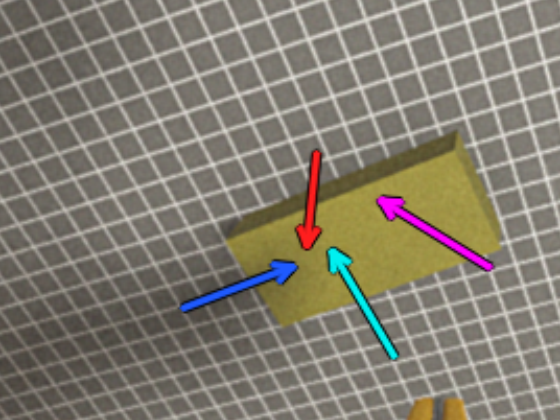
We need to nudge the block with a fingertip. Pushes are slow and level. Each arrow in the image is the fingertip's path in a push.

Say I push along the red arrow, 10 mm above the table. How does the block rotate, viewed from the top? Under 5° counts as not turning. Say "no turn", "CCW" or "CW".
CCW
